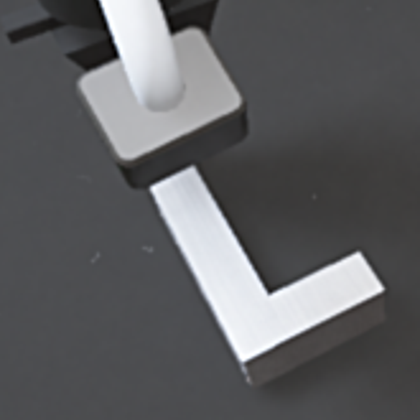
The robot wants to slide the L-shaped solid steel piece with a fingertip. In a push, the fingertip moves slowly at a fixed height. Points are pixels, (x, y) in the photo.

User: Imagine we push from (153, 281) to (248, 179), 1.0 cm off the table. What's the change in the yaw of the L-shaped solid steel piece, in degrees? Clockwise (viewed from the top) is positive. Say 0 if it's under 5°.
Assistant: 38
